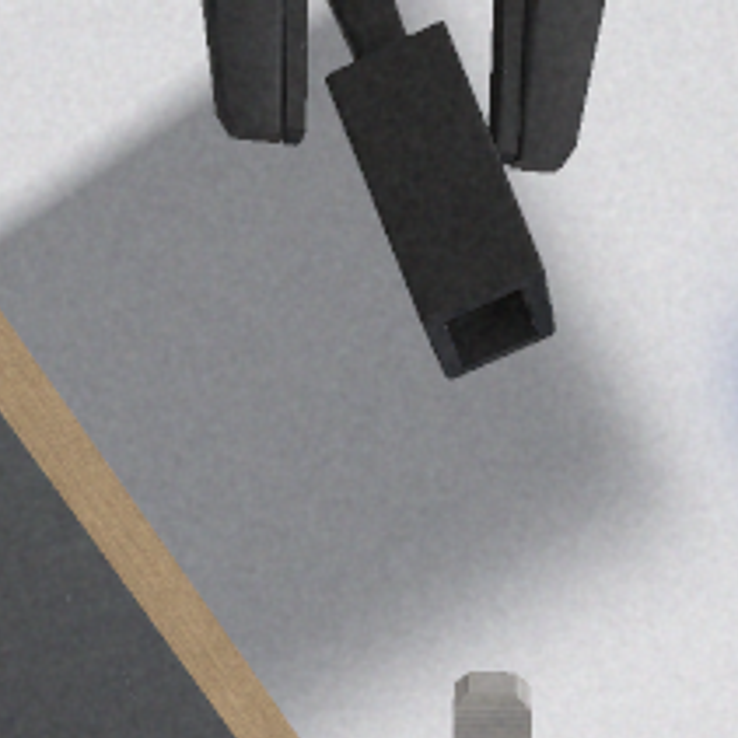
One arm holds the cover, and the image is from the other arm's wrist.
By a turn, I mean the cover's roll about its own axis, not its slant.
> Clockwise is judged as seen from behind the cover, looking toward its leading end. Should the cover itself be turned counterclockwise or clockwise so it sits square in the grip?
counterclockwise

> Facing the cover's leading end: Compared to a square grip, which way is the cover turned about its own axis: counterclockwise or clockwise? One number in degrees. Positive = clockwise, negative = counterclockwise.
-23

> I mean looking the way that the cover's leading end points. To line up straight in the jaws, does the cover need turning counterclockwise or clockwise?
counterclockwise

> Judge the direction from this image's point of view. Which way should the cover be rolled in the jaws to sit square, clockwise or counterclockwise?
clockwise
